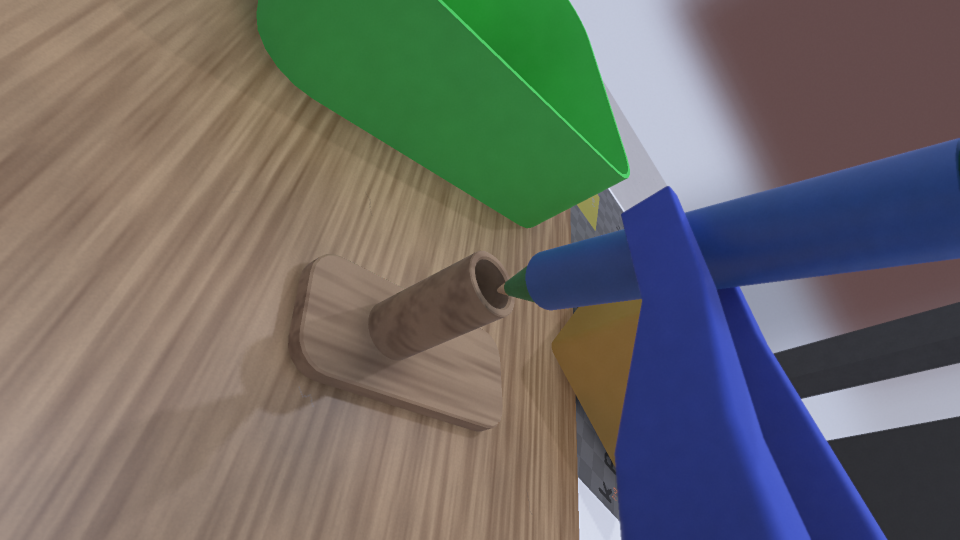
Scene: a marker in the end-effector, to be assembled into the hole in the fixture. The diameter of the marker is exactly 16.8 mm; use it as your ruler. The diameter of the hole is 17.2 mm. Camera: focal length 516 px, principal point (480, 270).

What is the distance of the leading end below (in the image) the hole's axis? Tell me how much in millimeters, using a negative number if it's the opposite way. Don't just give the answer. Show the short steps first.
Leading end at (499, 290), hole at (493, 282)
Gap along the axis ≈ 1.7 mm
Pushed straight in, it lands at (494, 292)
Its miss has a component of 9.0 px toward the bottom of the picture
Scale that way ≈ 3.12 px/mm
Offset = 9.0 / 3.12 = 2.9 mm
So: 2.9

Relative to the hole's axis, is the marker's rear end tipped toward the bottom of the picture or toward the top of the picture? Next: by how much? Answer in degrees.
down, 8 degrees

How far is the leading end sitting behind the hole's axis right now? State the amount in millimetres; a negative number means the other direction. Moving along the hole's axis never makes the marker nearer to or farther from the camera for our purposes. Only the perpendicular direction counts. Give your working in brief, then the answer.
Leading end at (499, 290), hole at (493, 282)
Gap along the axis ≈ 1.7 mm
Pushed straight in, it lands at (494, 292)
Its miss has a component of 2.9 px toward the viewer
Scale that way ≈ 1.61 px/mm
Offset = 2.9 / 1.61 = 1.8 mm
So: -1.8

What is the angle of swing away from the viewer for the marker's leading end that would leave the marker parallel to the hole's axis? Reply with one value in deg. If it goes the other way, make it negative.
-23

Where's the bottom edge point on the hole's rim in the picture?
(505, 307)

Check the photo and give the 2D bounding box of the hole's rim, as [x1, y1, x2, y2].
[476, 258, 510, 308]

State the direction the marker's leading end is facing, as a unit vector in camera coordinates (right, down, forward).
[-0.56, 0.15, 0.81]

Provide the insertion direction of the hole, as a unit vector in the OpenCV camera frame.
[-0.76, 0.38, 0.52]

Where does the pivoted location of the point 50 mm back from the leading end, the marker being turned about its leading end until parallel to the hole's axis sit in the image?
(646, 223)
